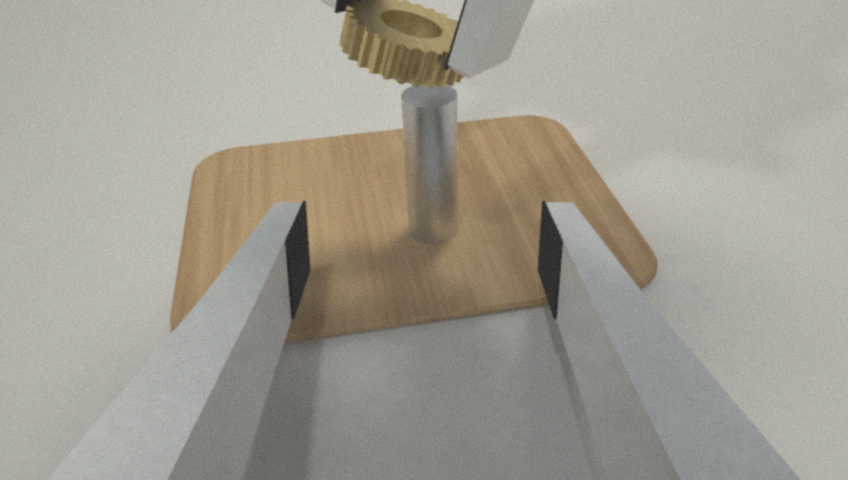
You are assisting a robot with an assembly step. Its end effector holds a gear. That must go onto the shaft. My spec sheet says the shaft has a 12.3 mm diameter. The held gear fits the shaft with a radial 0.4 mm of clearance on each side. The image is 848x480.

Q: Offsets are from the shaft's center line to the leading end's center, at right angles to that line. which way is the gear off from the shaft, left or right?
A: left
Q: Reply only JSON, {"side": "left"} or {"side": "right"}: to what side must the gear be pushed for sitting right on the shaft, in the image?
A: {"side": "right"}
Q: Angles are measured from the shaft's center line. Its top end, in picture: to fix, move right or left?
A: left
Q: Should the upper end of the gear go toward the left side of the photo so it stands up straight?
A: Yes
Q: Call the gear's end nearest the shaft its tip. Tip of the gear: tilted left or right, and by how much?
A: Left by 17°
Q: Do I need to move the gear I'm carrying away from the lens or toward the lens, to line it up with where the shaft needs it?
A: I need to move it away from the lens.
